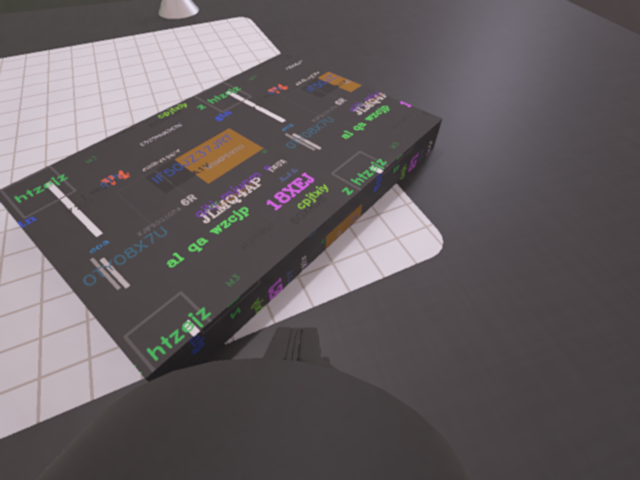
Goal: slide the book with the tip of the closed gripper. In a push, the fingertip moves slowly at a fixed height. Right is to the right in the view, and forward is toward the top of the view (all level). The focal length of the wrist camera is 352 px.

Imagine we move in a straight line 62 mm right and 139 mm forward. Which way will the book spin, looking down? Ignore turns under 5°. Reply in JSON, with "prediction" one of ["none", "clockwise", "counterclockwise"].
{"prediction": "counterclockwise"}

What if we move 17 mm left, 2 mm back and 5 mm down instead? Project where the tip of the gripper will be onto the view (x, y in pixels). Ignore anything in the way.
(256, 356)
